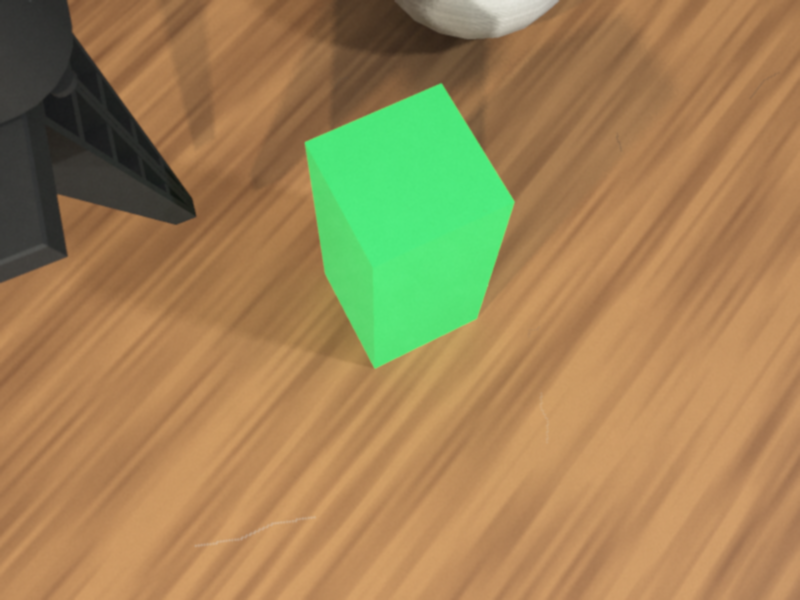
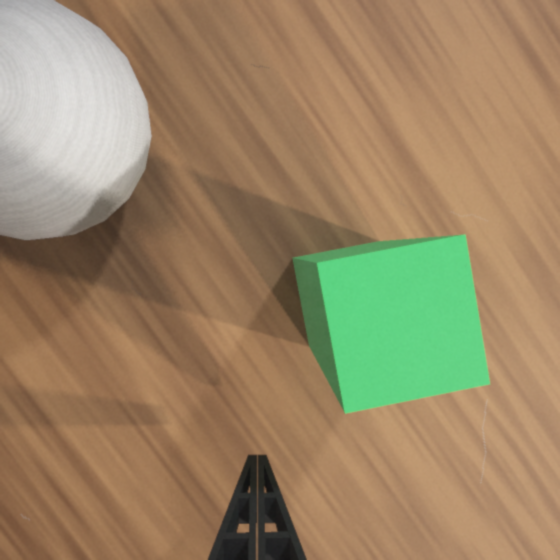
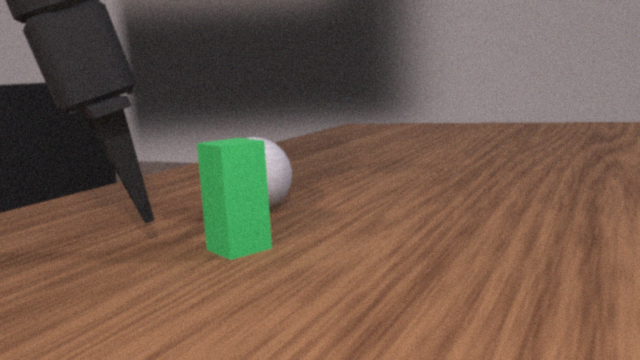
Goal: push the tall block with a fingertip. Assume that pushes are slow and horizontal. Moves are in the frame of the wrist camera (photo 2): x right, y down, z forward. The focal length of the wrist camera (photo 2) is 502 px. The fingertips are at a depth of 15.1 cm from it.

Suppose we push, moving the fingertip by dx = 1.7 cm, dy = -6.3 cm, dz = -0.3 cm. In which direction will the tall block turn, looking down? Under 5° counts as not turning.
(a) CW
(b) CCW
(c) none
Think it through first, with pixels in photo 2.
The push goes from (257, 462) to (315, 252).
In photo 2, it goes mostly up.
The center of mass is at (366, 305). Projected to the push's height, it's at (356, 300).
The push's line passes left of the center of mass.
Pushing up, left of the center of mass, turns it clockwise.
Answer: a
